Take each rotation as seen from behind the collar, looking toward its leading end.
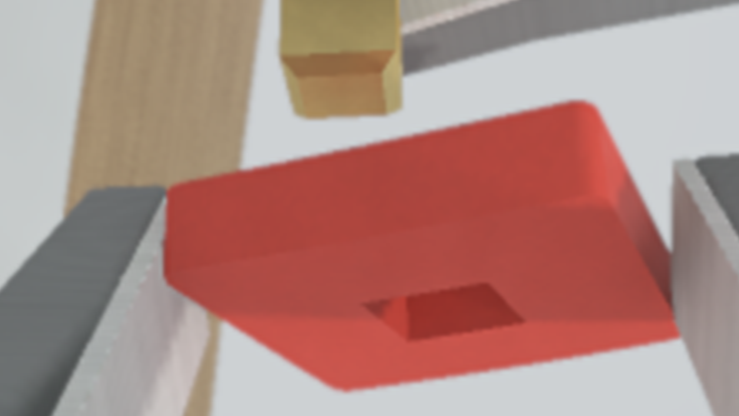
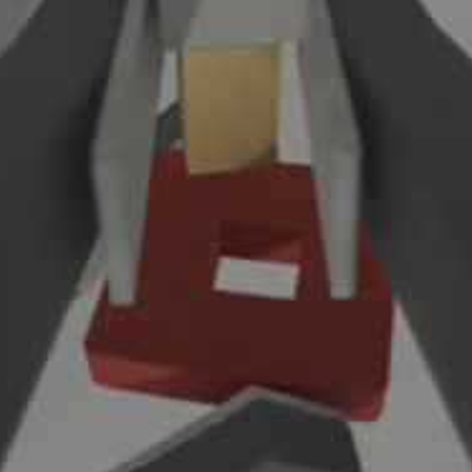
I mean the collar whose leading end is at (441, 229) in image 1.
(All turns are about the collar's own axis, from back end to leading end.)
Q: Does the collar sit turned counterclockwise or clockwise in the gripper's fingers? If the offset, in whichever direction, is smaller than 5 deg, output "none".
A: counterclockwise

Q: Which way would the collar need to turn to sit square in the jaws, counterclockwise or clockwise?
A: clockwise
